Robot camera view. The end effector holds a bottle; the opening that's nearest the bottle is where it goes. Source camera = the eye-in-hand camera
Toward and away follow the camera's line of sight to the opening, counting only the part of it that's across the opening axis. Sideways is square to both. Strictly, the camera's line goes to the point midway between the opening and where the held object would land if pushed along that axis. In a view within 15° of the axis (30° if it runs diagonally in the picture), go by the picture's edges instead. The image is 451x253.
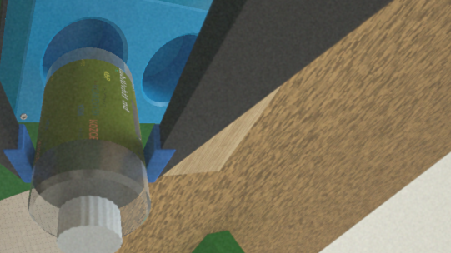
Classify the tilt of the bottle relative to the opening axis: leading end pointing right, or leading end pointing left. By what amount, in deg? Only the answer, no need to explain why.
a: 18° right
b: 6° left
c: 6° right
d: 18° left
a
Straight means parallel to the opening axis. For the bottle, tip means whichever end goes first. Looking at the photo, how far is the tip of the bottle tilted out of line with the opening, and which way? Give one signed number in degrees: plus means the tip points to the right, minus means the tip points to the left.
18°
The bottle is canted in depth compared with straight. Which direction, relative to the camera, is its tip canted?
Away from the camera
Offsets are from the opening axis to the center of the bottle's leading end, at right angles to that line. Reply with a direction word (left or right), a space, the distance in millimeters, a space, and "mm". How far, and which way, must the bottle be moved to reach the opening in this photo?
right 4.7 mm
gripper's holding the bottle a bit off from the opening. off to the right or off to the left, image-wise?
to the left
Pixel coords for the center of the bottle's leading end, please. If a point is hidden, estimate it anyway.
(89, 86)
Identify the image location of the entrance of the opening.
(85, 64)
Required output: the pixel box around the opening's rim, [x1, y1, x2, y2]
[43, 20, 124, 100]
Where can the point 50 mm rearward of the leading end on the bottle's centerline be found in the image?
(89, 154)
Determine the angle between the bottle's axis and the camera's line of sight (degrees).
34°
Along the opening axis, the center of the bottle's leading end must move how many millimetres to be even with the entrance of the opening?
20.1 mm
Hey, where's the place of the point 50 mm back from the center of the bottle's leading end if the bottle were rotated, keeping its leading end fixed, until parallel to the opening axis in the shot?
(129, 150)
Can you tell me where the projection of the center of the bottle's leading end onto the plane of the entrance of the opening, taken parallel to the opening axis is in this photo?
(76, 66)
